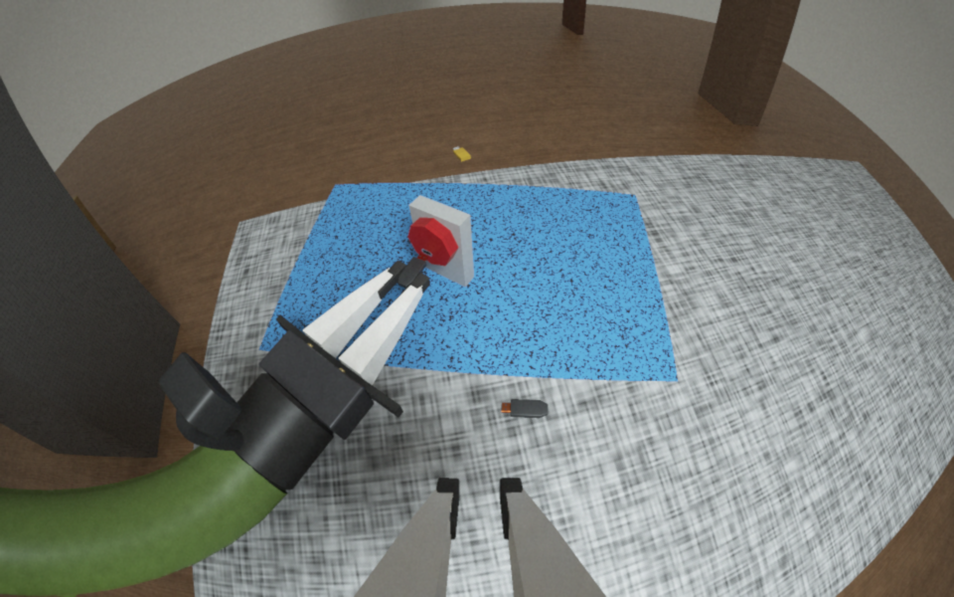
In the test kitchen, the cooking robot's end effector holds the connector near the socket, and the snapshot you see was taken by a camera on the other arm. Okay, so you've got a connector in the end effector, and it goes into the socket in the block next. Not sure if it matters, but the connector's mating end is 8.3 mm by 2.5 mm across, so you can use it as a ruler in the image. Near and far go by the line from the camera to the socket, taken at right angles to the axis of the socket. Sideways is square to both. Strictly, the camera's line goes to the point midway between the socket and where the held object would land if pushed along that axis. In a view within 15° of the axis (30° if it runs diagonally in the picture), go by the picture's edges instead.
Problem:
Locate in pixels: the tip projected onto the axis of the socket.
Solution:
(424, 255)

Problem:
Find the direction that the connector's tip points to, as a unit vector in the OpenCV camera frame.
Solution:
[0.43, -0.74, 0.51]

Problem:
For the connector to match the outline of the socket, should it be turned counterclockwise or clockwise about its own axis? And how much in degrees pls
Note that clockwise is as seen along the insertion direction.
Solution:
Hard to tell from this view: somewhere between 18° clockwise and 30° counterclockwise. A closer look or another angle would help.

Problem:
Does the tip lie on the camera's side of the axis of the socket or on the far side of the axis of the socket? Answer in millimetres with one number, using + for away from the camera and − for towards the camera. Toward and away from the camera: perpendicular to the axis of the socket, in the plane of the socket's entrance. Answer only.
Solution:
0

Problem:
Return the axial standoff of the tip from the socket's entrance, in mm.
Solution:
4

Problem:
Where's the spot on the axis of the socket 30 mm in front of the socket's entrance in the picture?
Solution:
(404, 276)

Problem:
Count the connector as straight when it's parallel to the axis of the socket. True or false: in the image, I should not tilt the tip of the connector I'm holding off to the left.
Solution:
True

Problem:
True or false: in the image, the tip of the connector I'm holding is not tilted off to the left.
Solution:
False

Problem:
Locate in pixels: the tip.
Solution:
(424, 255)

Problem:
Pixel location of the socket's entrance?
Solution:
(426, 252)

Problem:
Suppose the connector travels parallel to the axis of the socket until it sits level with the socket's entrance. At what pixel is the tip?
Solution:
(426, 252)
